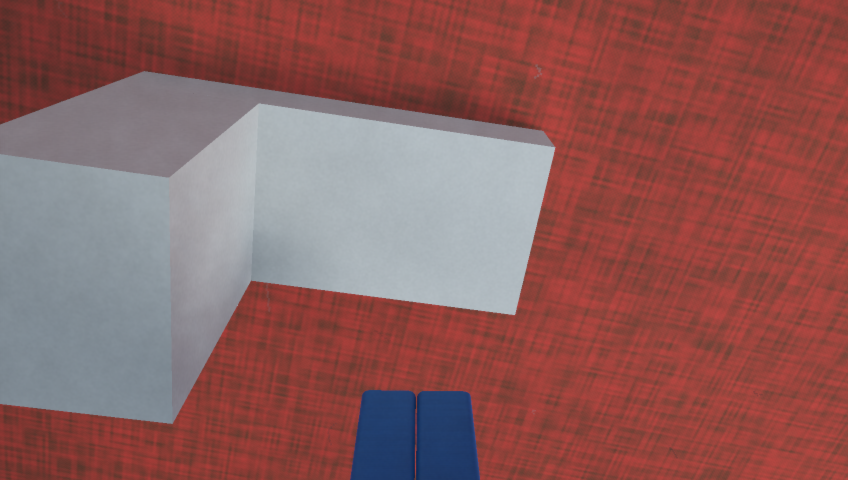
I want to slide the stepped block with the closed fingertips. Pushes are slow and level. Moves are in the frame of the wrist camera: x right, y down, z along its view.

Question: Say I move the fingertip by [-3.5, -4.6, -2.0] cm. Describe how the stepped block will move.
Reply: It slides, and turns counterclockwise by about 10° (seen from above).

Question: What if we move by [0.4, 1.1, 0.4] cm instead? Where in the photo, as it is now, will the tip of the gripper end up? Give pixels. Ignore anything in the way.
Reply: [435, 460]

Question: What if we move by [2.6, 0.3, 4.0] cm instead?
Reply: [518, 380]

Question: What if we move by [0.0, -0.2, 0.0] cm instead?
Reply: [416, 404]
